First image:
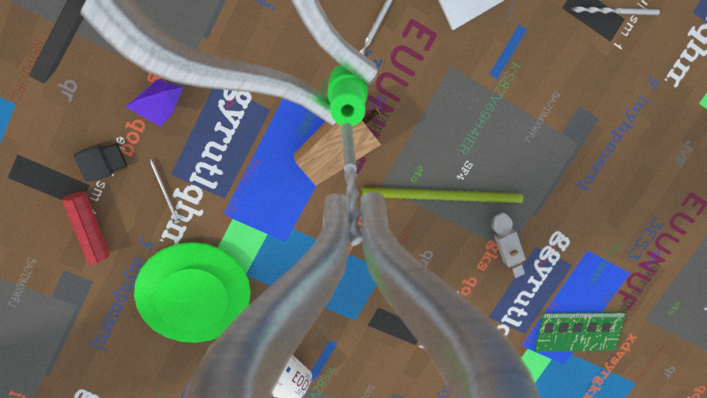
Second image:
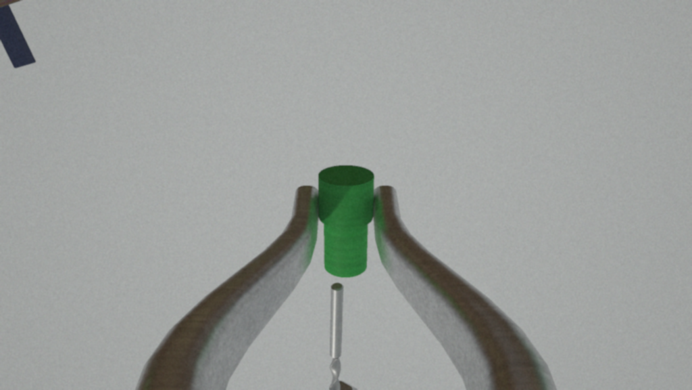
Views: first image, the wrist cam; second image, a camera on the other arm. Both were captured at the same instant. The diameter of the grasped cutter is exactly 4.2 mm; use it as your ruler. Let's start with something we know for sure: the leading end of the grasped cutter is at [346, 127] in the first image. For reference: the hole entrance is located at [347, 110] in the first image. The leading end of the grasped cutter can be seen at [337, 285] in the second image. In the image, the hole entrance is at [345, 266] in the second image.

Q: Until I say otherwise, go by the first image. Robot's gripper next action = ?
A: Tilt the grasped cutter's back end 2 degrees left and 3 degrees to the near side, pivoting on its leading end. Shift the grasped cutter 0.5 mm right and 3.1 mm to the near side. Then slide it straight in.
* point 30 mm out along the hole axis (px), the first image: [348, 145]
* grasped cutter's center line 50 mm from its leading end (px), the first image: [353, 203]
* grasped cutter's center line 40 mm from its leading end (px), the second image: [335, 373]
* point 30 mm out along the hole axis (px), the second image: [345, 341]
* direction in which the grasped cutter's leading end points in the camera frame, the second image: [0.03, -0.88, -0.47]
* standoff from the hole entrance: 8.3 mm
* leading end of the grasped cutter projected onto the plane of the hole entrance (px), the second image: [337, 264]
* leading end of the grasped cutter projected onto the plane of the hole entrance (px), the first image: [346, 118]

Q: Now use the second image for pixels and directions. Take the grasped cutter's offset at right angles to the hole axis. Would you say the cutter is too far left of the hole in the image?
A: Yes

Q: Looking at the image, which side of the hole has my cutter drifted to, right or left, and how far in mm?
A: Left, 2.7 mm
